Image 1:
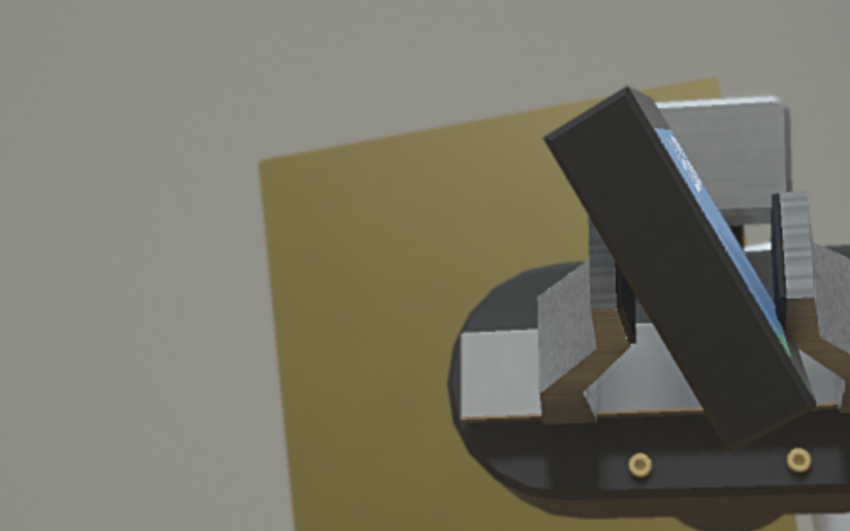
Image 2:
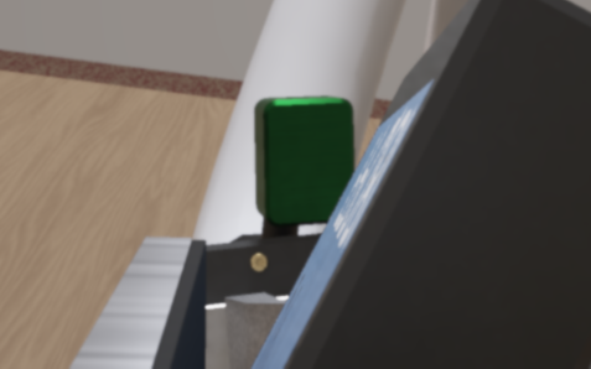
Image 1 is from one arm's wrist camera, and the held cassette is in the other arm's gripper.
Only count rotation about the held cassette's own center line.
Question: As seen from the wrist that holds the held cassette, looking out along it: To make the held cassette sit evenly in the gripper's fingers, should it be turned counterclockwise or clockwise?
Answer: counterclockwise
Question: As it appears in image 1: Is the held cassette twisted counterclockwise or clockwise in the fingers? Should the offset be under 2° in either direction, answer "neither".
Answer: counterclockwise
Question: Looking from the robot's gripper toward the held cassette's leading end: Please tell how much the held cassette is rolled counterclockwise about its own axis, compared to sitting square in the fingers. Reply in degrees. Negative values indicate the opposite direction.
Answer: -27
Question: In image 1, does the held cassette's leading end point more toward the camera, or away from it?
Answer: toward
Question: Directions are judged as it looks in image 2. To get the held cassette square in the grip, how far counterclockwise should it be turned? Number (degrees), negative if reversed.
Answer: 27
